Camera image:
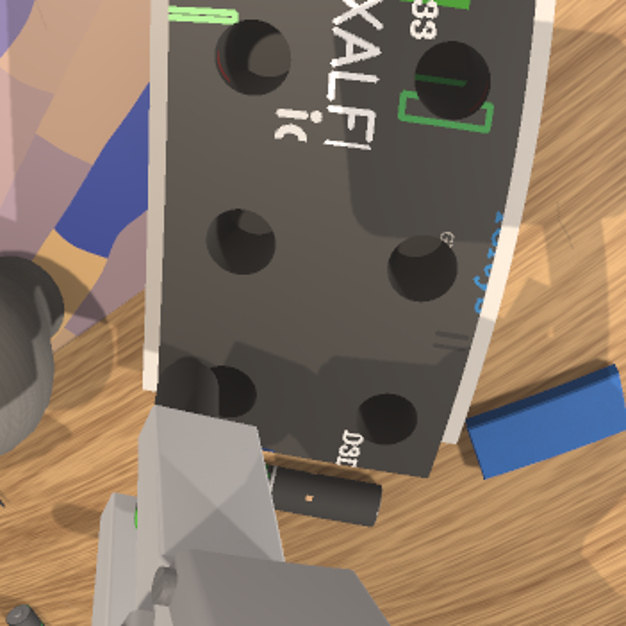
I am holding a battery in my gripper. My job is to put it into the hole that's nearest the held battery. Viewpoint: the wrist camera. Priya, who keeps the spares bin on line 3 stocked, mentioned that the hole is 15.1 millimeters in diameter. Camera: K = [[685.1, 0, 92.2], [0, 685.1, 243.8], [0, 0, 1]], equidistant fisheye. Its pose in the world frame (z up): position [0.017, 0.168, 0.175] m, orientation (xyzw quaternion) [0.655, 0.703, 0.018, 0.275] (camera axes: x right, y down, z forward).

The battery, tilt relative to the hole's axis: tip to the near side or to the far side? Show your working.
Tip at (187, 386)
10 mm back along its center line: (186, 407)
If it were straight, that would be at (176, 411)
The difference has a component of 5.9 px to the near side
At about 3.45 px/mm, that's 5.9 / 3.45 = 1.7 mm
Its rear end leans asin(1.7 / 10) = 10° that way, so its tip points to the far side
Answer: far side
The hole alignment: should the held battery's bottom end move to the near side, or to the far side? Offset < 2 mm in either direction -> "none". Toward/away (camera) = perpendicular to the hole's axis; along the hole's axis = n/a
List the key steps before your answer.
Tip at (187, 386), hole at (225, 392)
Gap along the axis ≈ 3.8 mm
Pushed straight in, it lands at (191, 377)
Its miss has a component of 1.2 px to the near side
Scale that way ≈ 3.34 px/mm
Offset = 1.2 / 3.34 = 0.4 mm
Answer: none
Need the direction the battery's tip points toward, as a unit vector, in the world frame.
[0.13, -0.20, -0.97]
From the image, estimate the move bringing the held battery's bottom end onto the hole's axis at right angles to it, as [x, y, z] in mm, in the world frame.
[2.4, 8.6, 0.0]
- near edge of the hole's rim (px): (235, 368)
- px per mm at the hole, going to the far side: 3.3
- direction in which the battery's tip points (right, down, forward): [0.16, -0.29, 0.94]
